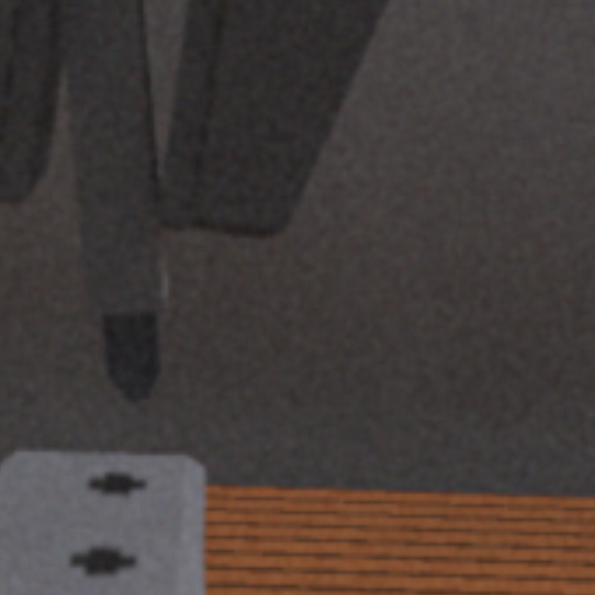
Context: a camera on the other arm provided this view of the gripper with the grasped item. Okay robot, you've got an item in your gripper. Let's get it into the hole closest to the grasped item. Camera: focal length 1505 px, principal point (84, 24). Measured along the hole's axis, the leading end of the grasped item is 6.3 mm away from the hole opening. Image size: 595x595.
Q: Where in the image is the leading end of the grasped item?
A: (137, 398)
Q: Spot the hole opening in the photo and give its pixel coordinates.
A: (116, 484)
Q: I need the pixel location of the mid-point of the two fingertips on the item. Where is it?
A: (98, 198)
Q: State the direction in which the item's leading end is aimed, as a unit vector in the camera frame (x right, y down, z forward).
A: [0.09, 0.99, 0.06]
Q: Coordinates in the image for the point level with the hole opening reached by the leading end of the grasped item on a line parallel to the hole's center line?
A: (137, 483)
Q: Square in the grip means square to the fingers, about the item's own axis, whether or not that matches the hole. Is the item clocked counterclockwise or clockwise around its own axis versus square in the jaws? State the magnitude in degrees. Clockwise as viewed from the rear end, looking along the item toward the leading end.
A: Can't tell exactly from this view: somewhere between 5 deg clockwise and 26 deg counterclockwise. A closer look or another angle would help.
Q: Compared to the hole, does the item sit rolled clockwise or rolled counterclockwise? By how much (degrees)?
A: Can't tell exactly from this view: probably between 19 deg clockwise and 12 deg counterclockwise. A closer look or another angle would help.
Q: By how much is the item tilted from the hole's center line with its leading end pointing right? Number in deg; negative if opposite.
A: +5
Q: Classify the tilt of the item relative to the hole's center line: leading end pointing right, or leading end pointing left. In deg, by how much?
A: right, 5 deg
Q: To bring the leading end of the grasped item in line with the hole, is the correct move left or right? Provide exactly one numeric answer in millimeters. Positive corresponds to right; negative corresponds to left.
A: -1.5
